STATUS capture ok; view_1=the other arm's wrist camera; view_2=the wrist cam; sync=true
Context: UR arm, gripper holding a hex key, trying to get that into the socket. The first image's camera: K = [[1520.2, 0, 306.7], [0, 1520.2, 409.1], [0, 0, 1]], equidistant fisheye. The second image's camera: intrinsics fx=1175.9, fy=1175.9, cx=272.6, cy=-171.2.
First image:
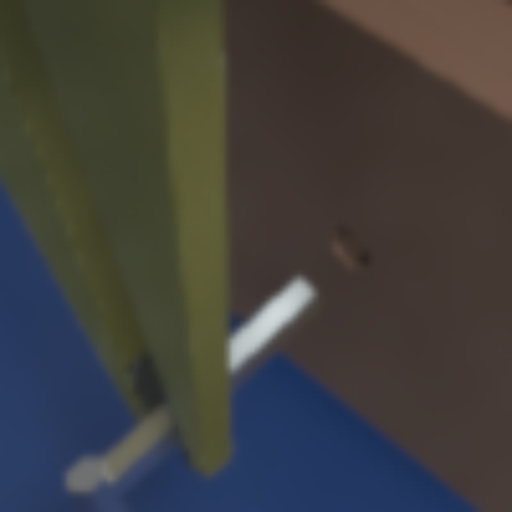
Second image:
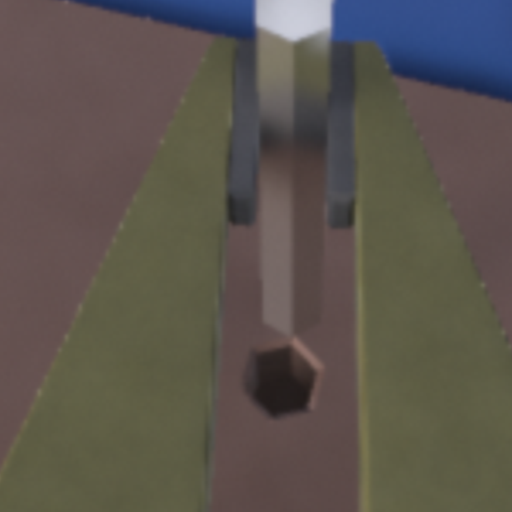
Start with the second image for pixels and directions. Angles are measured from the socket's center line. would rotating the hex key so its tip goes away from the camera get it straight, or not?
yes
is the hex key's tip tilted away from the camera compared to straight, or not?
no
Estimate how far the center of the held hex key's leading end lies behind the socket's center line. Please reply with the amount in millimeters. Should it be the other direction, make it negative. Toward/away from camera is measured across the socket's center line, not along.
2.7
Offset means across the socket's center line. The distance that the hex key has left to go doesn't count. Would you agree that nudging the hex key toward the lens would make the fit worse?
No
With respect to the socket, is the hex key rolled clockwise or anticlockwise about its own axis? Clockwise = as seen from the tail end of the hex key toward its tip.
Anticlockwise
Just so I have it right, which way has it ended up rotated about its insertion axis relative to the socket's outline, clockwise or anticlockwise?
Anticlockwise
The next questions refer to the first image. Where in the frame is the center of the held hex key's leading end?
[307, 292]
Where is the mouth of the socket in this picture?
[349, 248]
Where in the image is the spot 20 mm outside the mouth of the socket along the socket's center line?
[237, 330]
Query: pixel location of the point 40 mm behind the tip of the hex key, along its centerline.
[87, 496]
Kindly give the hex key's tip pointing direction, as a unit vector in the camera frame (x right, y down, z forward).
[0.69, -0.66, 0.31]
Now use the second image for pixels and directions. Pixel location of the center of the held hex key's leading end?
[292, 309]
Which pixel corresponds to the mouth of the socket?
[282, 377]
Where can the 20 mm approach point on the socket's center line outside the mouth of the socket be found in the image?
[281, 268]
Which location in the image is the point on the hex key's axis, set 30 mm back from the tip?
[293, 69]
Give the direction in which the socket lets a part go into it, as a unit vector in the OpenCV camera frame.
[0.01, 0.74, 0.67]
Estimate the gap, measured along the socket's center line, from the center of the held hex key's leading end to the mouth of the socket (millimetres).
7.6 mm
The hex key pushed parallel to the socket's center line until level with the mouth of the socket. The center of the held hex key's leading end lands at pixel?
[291, 347]
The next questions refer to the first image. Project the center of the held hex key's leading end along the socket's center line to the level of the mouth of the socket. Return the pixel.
[348, 261]
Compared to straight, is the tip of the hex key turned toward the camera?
Yes
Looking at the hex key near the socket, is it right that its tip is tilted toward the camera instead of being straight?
Yes
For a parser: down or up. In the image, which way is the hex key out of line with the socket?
down
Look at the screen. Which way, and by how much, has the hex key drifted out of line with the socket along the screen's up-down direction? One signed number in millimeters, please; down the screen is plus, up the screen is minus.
+1.4 mm
